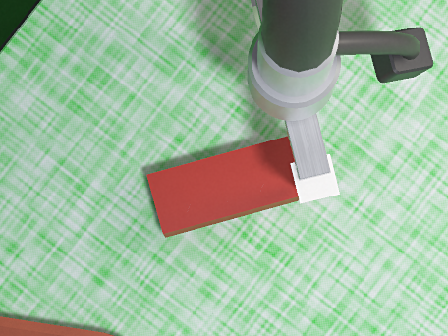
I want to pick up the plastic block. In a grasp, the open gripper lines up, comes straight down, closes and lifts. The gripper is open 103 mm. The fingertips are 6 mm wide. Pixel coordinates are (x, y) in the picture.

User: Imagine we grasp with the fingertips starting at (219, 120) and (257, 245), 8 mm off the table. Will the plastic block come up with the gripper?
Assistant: Yes.
